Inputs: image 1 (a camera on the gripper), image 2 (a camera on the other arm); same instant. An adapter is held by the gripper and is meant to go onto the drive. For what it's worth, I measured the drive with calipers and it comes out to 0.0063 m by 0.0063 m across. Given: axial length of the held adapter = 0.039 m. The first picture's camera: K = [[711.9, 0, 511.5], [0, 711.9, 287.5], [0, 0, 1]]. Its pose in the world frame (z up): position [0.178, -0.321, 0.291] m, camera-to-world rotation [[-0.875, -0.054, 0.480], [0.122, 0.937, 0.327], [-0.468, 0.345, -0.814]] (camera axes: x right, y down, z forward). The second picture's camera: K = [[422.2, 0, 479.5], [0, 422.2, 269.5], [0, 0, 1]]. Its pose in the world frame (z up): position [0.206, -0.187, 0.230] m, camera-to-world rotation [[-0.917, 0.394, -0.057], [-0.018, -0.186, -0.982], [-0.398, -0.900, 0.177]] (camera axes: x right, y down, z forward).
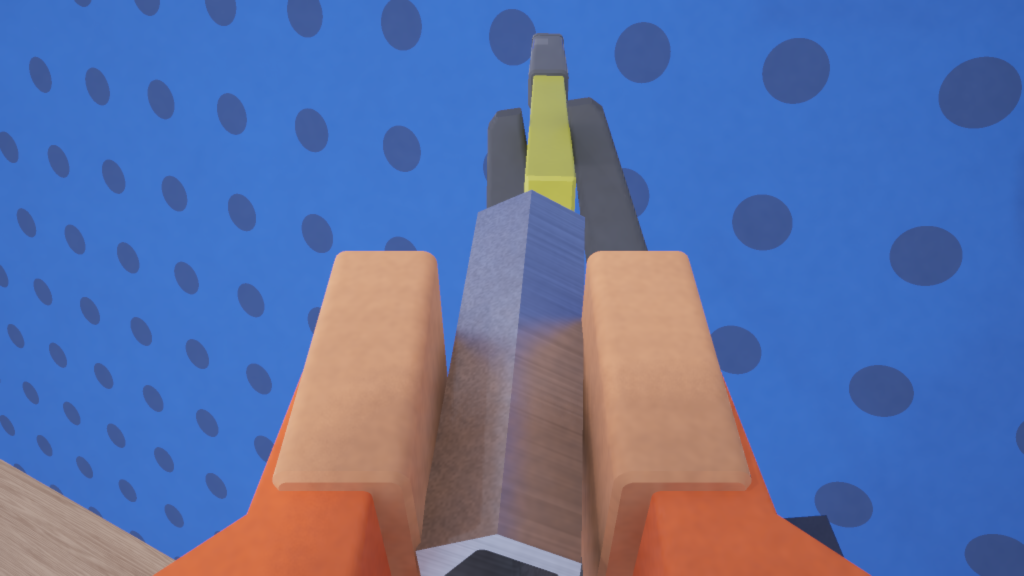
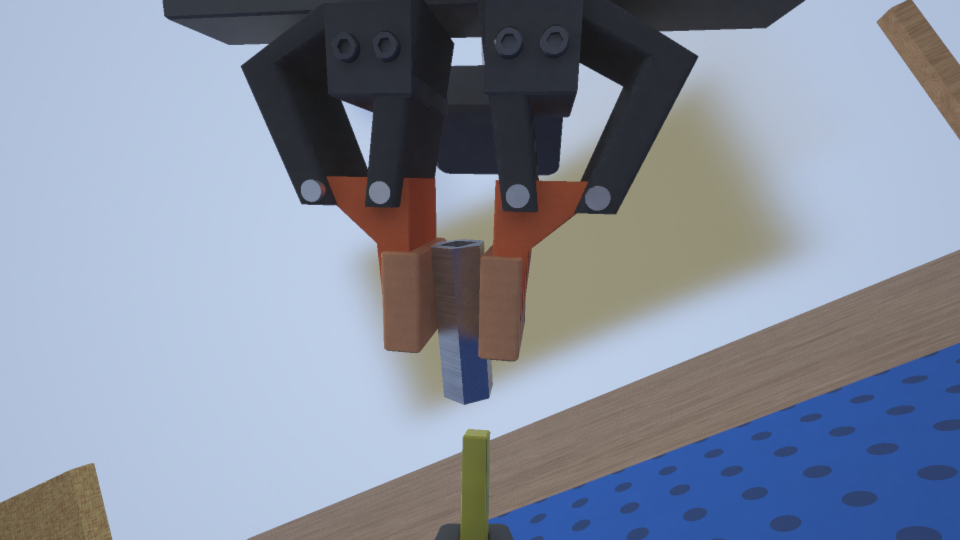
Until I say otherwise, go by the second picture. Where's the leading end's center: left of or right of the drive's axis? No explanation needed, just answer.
left
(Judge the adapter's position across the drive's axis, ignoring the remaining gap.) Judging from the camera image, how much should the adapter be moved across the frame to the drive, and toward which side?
2.2 mm toward the right
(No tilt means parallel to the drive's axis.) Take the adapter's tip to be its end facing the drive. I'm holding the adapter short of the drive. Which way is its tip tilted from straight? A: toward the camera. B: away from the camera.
B
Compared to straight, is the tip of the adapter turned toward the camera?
No
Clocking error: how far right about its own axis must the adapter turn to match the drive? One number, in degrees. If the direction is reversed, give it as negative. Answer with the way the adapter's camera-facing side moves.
31
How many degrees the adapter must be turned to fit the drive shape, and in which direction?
31° counterclockwise
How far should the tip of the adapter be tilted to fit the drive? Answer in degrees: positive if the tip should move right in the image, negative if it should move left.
-5°
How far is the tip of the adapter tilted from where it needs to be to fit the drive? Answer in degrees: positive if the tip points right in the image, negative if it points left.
+5°
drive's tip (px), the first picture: [549, 201]
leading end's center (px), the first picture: [530, 236]
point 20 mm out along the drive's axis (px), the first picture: [550, 269]
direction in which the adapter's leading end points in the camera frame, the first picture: [0.08, -0.69, 0.72]
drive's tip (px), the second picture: [476, 432]
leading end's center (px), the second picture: [469, 391]
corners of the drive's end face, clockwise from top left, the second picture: [468, 428], [488, 430], [485, 436], [464, 435]
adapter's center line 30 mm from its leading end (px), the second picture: [460, 279]
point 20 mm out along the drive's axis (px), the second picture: [478, 354]
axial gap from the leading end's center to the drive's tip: 10.4 mm
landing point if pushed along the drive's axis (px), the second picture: [468, 432]
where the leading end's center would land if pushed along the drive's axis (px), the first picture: [532, 204]
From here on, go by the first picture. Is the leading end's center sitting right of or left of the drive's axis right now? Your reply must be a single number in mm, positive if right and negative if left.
-2.2
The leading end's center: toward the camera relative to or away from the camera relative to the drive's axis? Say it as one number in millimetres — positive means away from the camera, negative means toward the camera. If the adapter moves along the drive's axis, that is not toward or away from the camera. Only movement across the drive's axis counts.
0.4
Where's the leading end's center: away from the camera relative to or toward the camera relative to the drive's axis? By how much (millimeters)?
away, 0.4 mm
